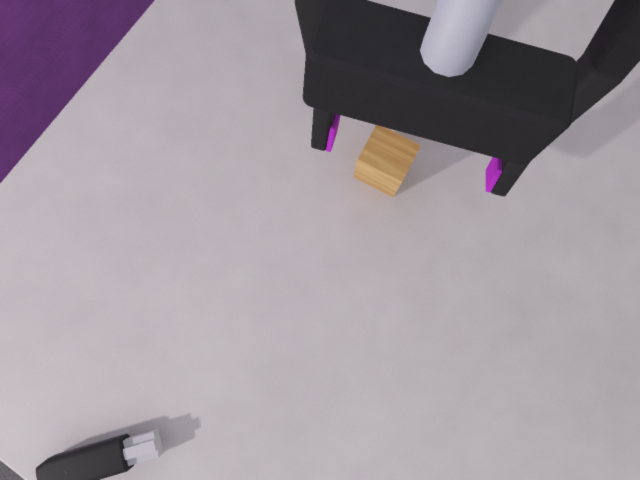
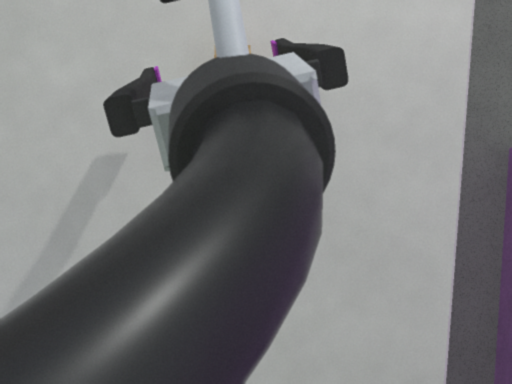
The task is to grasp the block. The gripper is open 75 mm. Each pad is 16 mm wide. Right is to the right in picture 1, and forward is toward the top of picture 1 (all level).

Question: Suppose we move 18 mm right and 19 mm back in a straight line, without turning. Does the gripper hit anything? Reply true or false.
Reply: true
